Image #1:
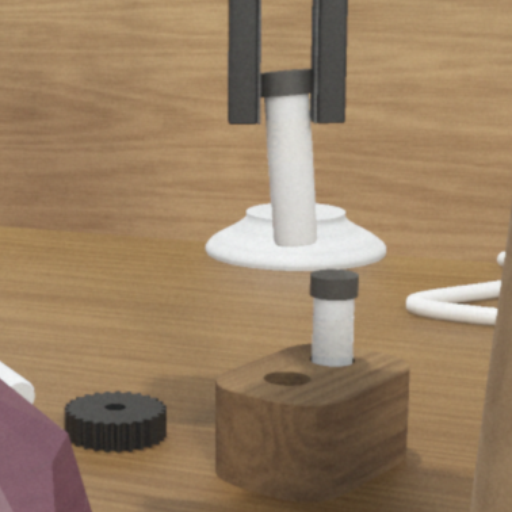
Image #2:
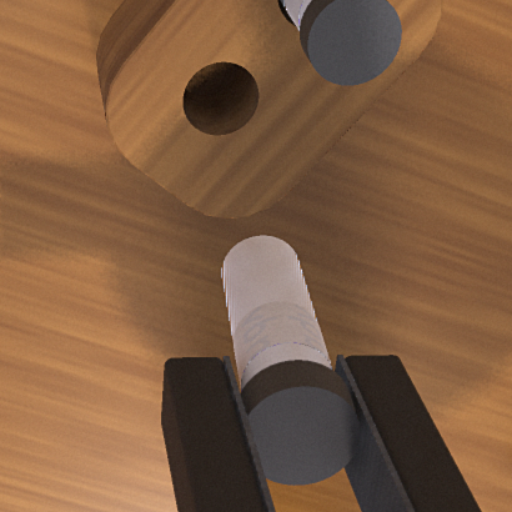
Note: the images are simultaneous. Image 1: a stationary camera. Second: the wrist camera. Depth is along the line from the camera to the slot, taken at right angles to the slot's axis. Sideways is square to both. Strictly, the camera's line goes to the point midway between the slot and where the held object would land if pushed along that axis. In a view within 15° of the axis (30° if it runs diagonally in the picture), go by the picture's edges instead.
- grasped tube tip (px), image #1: (295, 243)
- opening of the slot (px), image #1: (287, 378)
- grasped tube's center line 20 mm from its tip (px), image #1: (290, 161)
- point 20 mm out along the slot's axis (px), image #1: (288, 302)
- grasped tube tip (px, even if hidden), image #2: (259, 267)
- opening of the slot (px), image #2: (220, 99)
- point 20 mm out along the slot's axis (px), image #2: (241, 149)
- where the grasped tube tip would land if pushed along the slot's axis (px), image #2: (219, 158)
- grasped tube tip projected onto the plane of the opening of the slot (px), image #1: (292, 390)
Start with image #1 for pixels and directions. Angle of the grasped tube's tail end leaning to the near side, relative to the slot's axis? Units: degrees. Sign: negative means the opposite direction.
-2
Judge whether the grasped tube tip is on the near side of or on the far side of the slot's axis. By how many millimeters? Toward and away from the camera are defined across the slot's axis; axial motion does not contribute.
10 mm to the near side
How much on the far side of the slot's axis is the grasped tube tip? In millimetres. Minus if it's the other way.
-10
